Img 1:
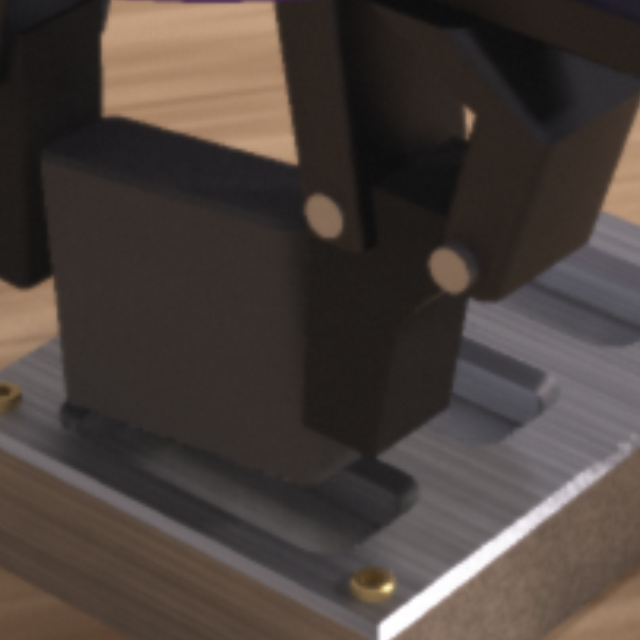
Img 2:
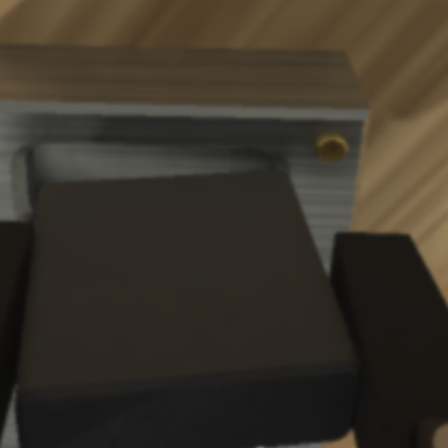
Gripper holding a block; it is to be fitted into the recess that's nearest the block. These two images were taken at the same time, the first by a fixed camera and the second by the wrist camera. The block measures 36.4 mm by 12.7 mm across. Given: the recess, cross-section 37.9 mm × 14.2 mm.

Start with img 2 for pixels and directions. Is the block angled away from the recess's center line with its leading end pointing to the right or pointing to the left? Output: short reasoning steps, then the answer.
Leading end at (166, 206)
30 mm back along its center line: (192, 416)
If it were straight, that would be at (156, 411)
The difference has a component of 35.9 px to the right
At about 9.52 px/mm, that's 35.9 / 9.52 = 3.8 mm
Its rear end leans asin(3.8 / 30) = 7° that way, so its leading end points to the left
Answer: Left
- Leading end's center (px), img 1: (219, 423)
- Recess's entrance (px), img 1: (236, 451)
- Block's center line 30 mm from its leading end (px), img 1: (197, 170)
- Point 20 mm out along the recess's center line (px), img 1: (236, 295)
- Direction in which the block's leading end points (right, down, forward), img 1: [0.08, 0.88, 0.47]
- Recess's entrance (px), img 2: (149, 193)
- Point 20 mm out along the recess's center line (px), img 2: (140, 307)
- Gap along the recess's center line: 2.4 mm
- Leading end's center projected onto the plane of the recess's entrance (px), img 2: (166, 194)
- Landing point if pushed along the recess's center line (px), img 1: (219, 442)
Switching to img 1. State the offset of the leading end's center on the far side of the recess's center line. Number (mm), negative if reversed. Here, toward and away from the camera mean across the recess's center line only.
1.8
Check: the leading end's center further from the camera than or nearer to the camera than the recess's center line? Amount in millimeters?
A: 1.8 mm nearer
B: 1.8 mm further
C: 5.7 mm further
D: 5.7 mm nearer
B
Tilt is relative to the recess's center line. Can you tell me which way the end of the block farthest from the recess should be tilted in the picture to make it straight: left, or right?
Right
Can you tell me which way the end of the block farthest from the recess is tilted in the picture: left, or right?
Left
